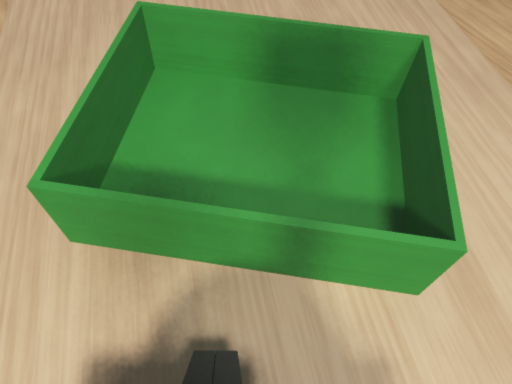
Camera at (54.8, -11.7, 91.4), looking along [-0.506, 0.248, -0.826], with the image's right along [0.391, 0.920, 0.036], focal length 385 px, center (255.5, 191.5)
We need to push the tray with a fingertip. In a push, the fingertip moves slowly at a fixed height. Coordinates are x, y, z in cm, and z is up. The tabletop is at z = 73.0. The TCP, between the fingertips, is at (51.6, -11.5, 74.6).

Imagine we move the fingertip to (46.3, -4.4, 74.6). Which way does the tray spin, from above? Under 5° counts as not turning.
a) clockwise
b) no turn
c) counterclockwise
c

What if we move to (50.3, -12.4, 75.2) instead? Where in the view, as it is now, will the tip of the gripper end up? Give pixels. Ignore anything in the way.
(182, 338)

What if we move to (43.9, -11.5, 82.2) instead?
(128, 96)

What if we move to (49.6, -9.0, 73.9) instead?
(251, 302)

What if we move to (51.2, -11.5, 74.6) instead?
(212, 354)
